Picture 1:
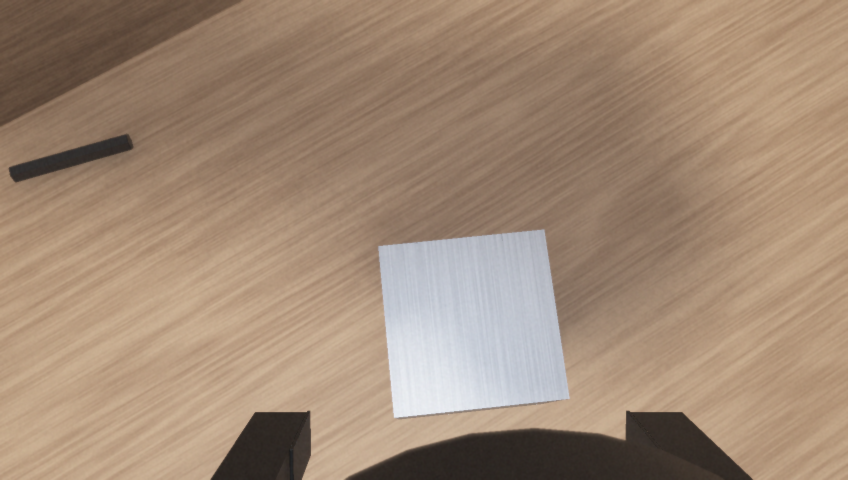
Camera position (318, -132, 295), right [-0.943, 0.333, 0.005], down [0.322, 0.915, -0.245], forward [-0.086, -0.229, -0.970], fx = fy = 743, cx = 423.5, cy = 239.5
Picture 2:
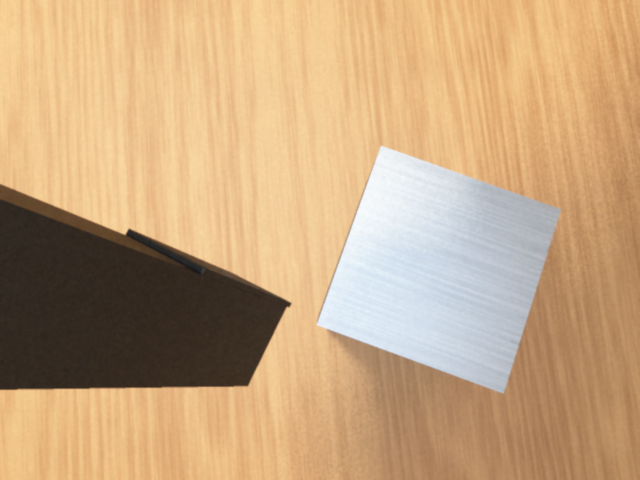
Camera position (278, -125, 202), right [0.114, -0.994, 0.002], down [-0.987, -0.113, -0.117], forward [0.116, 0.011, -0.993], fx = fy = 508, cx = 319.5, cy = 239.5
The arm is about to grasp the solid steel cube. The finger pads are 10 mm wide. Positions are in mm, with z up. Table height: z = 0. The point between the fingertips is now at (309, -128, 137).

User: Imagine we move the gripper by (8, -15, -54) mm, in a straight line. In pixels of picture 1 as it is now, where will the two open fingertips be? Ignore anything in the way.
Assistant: (295, 389) and (526, 389)

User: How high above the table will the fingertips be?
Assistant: 83 mm

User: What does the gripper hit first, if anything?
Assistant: Nothing

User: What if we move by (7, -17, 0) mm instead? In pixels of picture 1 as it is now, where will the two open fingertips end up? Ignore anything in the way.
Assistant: (257, 365) and (565, 365)
